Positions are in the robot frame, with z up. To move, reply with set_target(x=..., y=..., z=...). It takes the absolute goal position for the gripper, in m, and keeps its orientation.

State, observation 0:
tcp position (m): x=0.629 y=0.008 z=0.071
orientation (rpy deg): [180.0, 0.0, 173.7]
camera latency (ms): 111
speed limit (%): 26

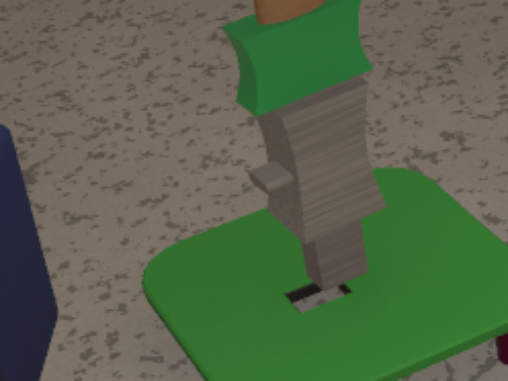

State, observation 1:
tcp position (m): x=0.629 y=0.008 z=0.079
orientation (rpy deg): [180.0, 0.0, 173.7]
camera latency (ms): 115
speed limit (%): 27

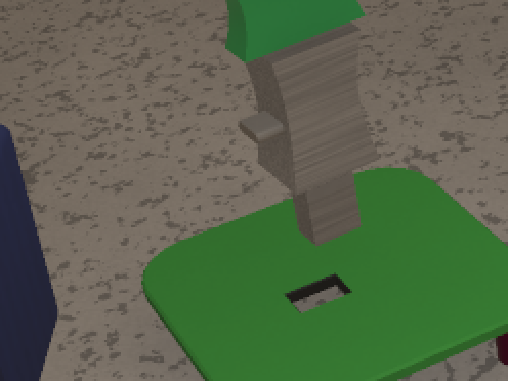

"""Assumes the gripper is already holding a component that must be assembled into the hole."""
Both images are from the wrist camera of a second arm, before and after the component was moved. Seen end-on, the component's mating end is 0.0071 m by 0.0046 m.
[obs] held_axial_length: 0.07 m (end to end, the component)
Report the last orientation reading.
[180.0, 0.0, 173.7]
